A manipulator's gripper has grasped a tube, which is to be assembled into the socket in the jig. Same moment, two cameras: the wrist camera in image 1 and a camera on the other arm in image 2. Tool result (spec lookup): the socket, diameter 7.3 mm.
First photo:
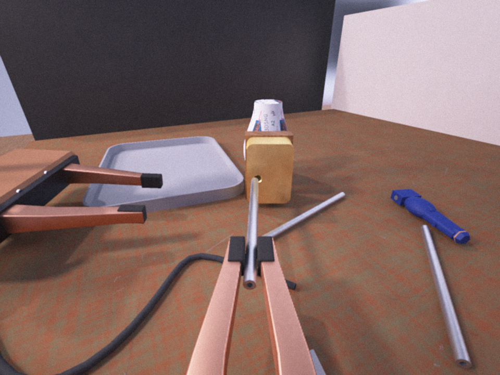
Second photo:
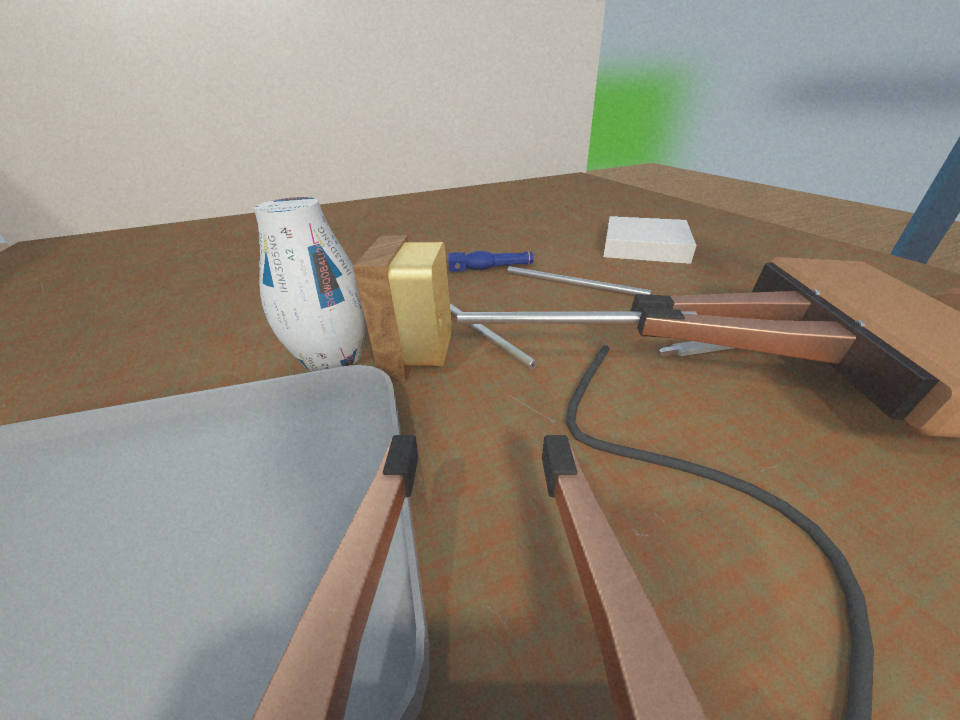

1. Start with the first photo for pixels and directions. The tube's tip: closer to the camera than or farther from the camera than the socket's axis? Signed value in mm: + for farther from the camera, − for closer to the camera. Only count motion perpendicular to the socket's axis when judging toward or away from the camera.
-3
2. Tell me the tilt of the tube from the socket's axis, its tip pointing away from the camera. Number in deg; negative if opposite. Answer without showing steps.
+1.7
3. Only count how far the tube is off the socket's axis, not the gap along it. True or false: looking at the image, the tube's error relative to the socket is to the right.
False
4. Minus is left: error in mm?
-3 mm
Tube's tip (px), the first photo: (254, 180)
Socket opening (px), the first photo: (257, 178)
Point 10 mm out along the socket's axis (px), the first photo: (258, 183)
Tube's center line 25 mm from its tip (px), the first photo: (254, 192)
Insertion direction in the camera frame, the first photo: [0.00, -0.46, 0.89]
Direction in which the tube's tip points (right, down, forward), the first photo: [0.03, -0.43, 0.90]
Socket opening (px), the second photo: (440, 319)
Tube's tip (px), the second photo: (458, 317)
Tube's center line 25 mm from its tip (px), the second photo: (501, 317)
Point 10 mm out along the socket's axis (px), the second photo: (457, 319)
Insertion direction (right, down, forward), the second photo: [-1.00, -0.02, 0.08]
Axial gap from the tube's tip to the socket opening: 11 mm
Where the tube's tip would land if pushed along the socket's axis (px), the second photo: (439, 317)
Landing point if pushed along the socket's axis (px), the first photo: (254, 176)
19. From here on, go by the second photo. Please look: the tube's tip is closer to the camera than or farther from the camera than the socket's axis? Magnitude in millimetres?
4 mm closer
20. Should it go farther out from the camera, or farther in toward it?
Farther out from the camera, 4 mm.
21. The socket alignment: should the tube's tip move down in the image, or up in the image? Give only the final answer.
Down
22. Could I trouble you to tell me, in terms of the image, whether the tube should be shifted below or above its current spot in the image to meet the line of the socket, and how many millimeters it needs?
Below, 1 mm
